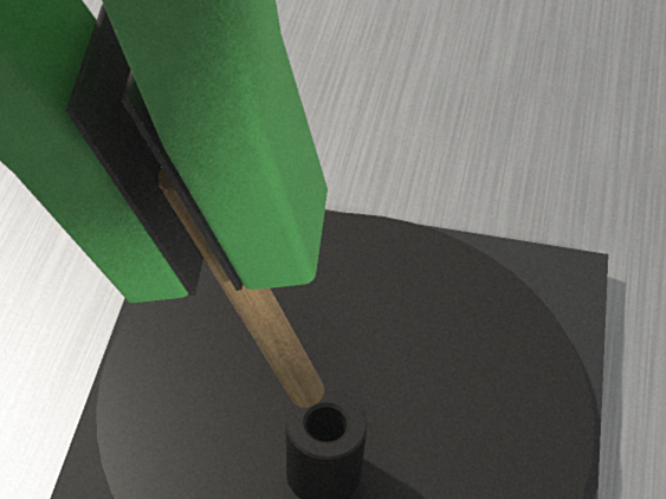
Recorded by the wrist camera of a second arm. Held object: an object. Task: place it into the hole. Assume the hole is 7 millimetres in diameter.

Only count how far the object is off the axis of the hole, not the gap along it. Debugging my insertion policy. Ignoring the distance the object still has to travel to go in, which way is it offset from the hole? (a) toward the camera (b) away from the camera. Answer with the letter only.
a
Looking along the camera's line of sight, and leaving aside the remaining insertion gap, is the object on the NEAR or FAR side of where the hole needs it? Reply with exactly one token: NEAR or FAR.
NEAR
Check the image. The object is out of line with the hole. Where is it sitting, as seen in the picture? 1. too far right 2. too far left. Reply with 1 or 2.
2
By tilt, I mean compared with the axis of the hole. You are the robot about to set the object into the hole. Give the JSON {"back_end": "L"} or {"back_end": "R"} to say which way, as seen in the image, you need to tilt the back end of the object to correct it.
{"back_end": "R"}
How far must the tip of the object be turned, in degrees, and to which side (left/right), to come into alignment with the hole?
19 degrees, left
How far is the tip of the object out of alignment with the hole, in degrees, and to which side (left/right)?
19 degrees, right
